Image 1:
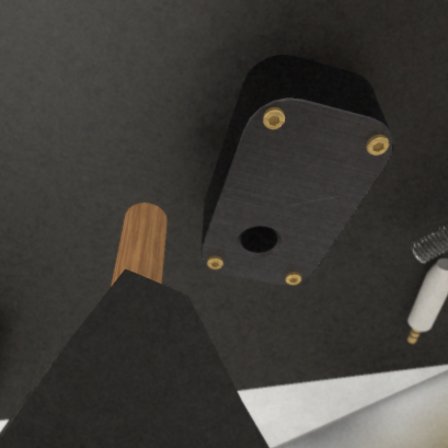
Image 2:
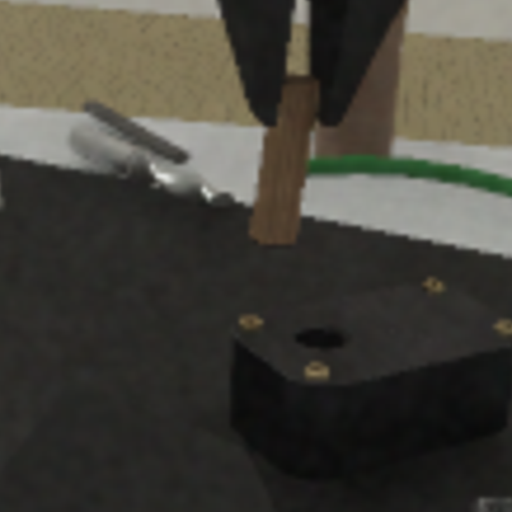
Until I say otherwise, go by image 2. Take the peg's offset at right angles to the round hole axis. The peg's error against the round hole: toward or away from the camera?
Away

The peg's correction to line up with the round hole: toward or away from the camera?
Toward

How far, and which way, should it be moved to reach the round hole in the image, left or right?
12 mm right

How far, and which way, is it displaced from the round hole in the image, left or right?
12 mm left

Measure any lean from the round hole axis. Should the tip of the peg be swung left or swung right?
It should be swung right.

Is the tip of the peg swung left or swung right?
It's swung left.

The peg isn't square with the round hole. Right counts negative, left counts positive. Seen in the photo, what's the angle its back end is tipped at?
-5°

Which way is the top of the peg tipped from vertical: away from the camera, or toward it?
away

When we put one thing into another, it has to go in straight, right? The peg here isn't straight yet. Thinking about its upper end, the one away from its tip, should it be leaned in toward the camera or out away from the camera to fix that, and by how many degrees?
In toward the camera, 2 degrees.
